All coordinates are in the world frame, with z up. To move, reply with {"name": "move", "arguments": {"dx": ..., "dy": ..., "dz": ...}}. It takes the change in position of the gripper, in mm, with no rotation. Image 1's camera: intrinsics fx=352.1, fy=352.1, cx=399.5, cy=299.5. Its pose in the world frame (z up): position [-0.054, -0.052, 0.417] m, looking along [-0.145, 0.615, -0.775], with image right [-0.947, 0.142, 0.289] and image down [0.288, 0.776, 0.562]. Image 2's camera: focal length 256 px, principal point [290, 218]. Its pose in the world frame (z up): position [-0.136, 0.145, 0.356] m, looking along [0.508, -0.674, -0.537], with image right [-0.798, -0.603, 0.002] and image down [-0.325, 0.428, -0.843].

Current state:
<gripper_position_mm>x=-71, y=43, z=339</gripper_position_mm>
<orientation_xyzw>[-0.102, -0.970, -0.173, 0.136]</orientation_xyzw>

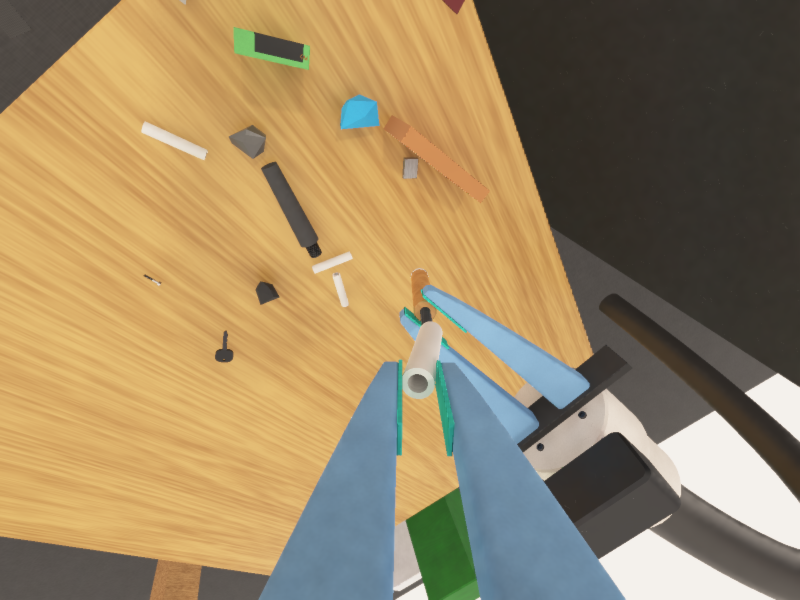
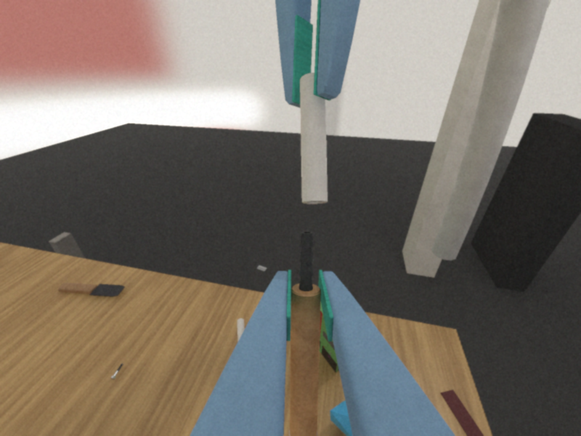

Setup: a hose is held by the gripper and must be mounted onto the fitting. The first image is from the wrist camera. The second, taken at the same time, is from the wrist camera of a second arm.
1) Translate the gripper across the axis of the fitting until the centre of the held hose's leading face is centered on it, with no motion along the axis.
{"name": "move", "arguments": {"dx": 1, "dy": 4, "dz": 1}}
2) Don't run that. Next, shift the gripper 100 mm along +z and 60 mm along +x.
{"name": "move", "arguments": {"dx": 60, "dy": 0, "dz": 100}}
